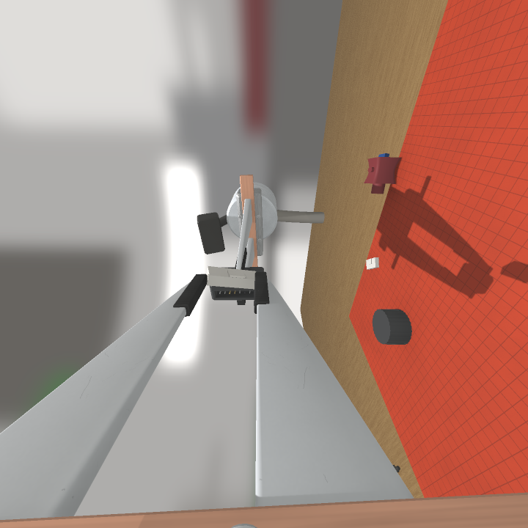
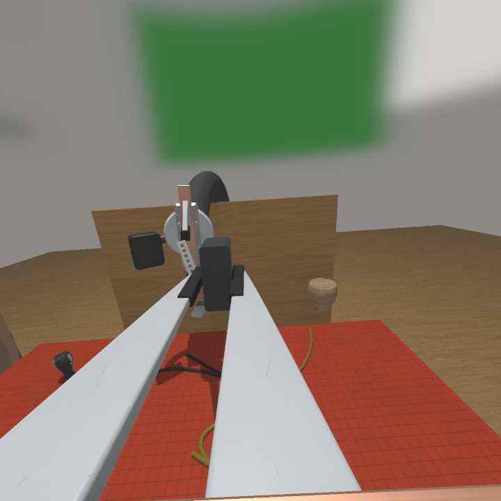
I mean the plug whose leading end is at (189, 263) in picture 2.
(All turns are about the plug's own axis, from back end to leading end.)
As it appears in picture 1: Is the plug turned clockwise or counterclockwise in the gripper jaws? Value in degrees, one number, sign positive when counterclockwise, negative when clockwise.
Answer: -15

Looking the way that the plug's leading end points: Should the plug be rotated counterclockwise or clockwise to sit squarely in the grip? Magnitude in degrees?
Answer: Counterclockwise, 15°
